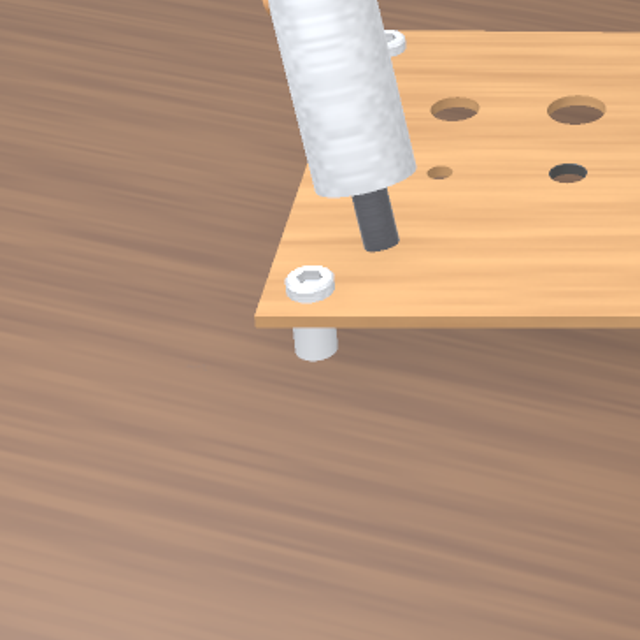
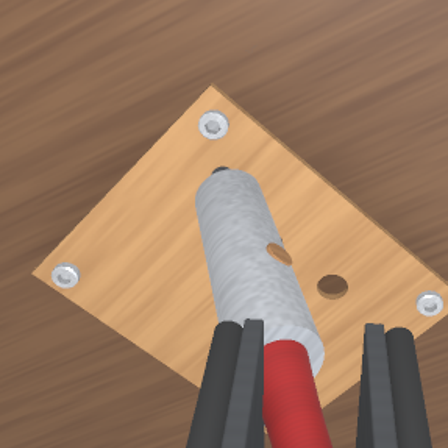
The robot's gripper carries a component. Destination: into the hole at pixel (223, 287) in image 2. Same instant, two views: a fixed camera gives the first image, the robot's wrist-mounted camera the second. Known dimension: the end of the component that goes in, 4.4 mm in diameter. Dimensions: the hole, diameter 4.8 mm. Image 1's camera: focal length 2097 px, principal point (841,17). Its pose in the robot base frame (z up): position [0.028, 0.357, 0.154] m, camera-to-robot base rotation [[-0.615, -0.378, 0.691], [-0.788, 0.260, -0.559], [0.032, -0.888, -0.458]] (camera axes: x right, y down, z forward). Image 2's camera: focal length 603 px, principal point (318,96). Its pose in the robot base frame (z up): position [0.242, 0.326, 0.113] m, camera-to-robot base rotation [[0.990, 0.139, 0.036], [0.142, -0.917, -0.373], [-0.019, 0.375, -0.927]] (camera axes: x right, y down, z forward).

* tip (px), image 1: (382,245)
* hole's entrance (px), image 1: (568,173)
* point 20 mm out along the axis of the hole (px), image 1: (563,37)
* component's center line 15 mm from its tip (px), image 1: (354,129)
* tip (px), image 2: (221,175)
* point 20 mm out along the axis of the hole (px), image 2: (205,360)
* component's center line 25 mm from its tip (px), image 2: (244,252)
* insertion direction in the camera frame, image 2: [0.02, -0.37, 0.93]
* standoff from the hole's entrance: 0.8 mm
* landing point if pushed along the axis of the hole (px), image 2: (222,173)
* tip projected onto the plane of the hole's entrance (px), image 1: (382,250)
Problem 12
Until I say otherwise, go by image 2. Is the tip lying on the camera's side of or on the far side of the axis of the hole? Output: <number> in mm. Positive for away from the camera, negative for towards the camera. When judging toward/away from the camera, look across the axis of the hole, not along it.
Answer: -27.3
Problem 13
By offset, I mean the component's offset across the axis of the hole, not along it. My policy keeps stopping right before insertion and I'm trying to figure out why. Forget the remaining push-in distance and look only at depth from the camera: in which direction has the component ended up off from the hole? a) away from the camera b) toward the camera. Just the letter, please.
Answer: b
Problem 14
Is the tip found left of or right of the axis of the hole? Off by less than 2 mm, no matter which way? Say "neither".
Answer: left
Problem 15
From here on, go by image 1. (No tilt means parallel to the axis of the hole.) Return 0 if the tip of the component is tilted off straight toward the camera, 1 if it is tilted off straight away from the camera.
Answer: 0
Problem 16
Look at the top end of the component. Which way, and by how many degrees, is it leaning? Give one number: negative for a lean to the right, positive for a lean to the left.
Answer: +9°
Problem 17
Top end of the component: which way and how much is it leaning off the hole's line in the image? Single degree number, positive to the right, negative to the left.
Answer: -9°
